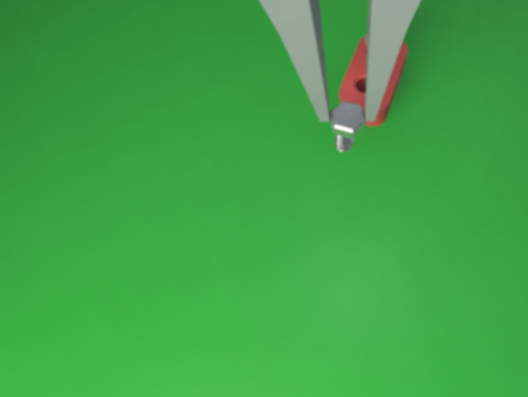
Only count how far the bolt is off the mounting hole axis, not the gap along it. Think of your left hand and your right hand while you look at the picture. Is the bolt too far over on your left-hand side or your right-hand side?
It's too far over on the left-hand side.
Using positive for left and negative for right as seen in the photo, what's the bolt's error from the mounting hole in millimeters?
+10.4 mm
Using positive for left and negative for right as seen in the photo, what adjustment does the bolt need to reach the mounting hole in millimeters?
-10.4 mm
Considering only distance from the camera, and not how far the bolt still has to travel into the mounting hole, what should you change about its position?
Move it farther from the camera
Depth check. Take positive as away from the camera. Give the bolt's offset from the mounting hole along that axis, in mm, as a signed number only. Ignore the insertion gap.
-35.1
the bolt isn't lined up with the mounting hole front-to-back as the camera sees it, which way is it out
forward, toward the camera
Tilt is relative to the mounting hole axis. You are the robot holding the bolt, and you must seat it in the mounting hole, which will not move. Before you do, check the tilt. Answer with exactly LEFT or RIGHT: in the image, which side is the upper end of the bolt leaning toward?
RIGHT
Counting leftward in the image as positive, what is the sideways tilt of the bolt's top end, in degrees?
-5°
